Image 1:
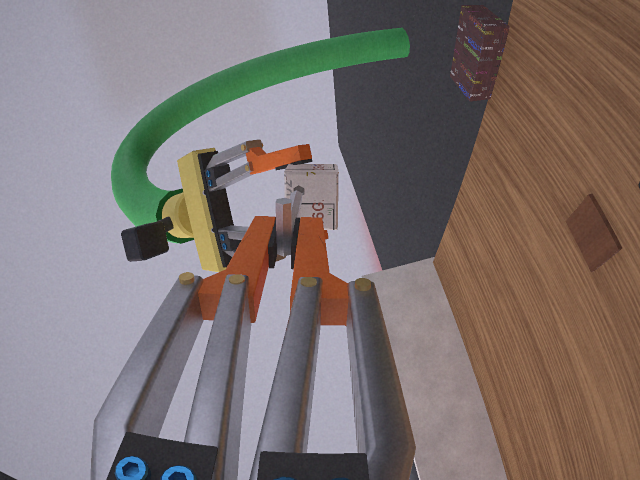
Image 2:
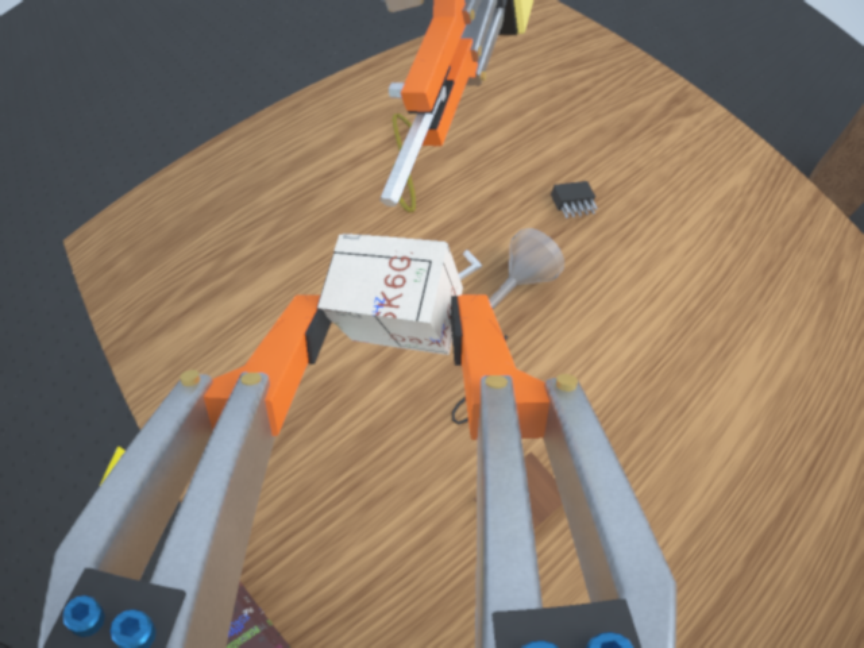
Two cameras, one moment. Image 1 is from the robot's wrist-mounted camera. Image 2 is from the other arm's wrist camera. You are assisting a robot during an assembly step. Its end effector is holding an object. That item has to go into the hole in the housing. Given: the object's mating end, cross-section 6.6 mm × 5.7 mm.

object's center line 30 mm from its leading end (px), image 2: (416, 134)
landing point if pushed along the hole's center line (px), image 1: (299, 187)
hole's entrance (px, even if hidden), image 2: (380, 247)
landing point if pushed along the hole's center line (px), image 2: (375, 246)
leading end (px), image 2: (388, 202)
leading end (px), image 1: (296, 195)
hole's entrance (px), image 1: (298, 191)
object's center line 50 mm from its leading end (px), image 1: (285, 242)
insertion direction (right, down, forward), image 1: [0.00, -0.36, 0.93]
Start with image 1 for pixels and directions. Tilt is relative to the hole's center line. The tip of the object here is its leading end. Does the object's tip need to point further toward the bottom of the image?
Yes
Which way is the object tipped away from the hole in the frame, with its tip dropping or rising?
rising
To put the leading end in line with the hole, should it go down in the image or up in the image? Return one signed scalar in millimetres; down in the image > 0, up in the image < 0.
2
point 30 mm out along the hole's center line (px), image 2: (403, 171)
